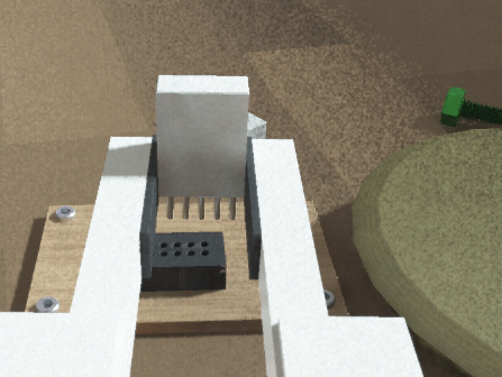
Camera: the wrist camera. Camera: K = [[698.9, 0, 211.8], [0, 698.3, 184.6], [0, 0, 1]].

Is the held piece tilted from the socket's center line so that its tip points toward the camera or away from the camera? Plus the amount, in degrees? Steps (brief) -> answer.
If it were straight, the held piece would be seen about 54° from end-on
It's seen about 54° from end-on
Its rear end leans 54 - 54 = 0°
So: 0°
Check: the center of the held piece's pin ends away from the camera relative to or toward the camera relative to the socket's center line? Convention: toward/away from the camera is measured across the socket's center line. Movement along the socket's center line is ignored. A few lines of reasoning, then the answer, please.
Tip at (201, 213), socket at (177, 248)
Gap along the axis ≈ 19.1 mm
Pushed straight in, it lands at (200, 277)
Its miss has a component of 28.2 px toward the camera
Scale that way ≈ 2.6 px/mm
Offset = 28.2 / 2.6 = 10.8 mm
So: toward
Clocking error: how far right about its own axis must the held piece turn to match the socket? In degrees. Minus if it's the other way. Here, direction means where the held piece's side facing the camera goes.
3
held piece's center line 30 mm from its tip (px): (202, 93)
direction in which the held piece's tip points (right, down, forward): [-0.02, 0.83, 0.55]
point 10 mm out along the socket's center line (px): (176, 217)
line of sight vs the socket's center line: 51°
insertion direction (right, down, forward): [-0.02, 0.83, 0.55]
